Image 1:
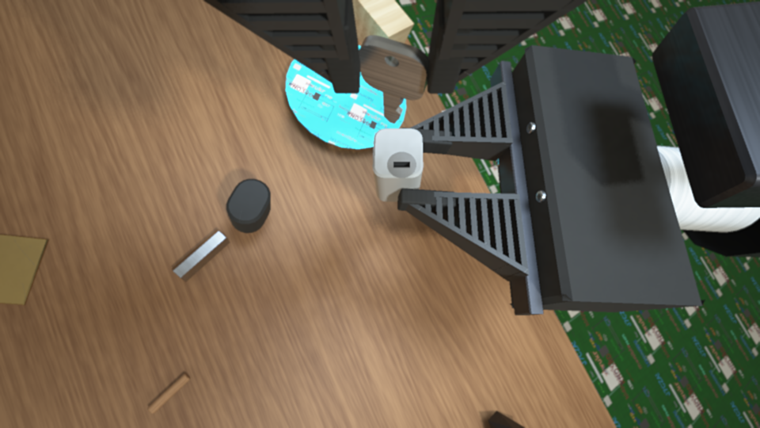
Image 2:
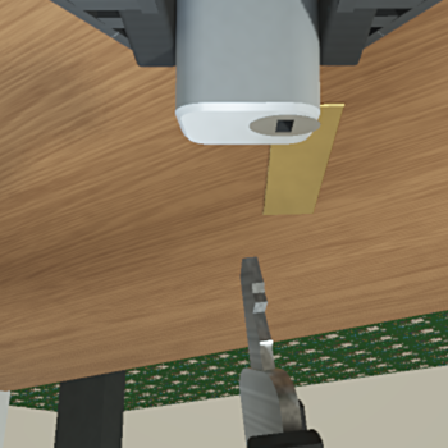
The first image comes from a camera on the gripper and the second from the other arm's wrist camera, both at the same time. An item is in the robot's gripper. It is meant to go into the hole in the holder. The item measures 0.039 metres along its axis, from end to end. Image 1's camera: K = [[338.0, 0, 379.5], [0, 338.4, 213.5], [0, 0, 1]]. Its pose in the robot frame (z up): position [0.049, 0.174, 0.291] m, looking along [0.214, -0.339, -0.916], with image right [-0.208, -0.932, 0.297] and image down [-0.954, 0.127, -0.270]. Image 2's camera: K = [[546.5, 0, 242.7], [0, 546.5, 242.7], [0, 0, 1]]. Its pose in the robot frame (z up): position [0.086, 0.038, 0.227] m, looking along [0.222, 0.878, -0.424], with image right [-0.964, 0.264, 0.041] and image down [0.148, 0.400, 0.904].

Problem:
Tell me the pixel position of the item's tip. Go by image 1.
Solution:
(393, 120)
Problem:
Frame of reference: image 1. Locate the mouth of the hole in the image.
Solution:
(401, 164)
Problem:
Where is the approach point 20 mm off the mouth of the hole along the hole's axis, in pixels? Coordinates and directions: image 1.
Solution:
(402, 139)
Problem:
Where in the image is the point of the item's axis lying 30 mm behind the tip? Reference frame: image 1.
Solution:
(393, 68)
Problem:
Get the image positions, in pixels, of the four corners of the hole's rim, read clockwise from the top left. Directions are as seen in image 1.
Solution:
(393, 161), (410, 161), (410, 167), (393, 167)
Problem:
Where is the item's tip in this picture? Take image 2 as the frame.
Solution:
(249, 257)
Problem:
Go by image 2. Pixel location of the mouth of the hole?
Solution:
(284, 126)
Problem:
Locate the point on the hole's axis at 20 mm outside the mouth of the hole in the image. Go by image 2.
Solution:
(285, 240)
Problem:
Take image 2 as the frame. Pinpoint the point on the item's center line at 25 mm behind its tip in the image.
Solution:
(267, 402)
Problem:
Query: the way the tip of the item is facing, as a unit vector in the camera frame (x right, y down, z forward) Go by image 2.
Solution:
[-0.12, -0.99, 0.11]
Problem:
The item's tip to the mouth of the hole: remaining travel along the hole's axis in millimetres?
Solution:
22.7 mm
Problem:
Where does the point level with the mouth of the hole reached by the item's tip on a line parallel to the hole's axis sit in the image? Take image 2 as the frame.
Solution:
(249, 132)
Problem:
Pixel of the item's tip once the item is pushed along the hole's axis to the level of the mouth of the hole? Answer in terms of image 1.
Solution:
(393, 152)
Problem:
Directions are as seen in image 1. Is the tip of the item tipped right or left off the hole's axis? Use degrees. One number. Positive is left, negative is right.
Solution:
+0.9
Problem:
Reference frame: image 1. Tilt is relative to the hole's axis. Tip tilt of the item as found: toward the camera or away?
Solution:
As found, the tip is tilted 6.8° away from the camera.
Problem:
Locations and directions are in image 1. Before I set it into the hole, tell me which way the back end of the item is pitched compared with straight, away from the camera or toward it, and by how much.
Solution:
Toward the camera by 6.8°
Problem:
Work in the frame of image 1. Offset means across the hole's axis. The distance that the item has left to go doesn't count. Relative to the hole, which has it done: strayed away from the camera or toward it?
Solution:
away
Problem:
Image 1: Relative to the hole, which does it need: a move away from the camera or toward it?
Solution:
toward
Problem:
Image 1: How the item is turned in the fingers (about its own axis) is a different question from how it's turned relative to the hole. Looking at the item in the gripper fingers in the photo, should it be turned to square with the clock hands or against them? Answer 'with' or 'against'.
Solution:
against
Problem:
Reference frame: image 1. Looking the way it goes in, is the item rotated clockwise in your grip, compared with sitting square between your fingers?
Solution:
Yes
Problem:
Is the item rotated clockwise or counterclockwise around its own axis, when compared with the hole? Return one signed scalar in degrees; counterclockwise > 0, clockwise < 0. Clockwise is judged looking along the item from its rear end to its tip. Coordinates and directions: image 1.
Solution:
-19.7
